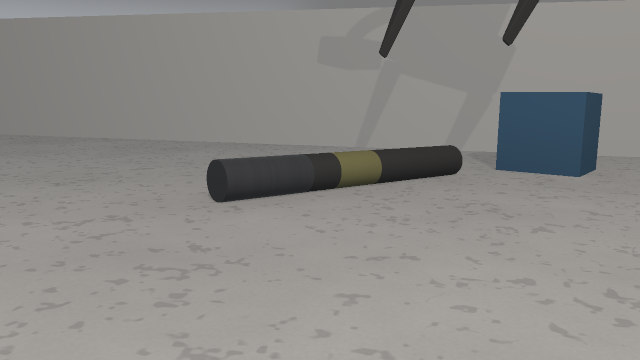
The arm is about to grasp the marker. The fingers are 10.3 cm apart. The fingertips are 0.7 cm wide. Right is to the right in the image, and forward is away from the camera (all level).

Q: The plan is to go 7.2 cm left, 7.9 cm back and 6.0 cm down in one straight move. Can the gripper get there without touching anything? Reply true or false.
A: true
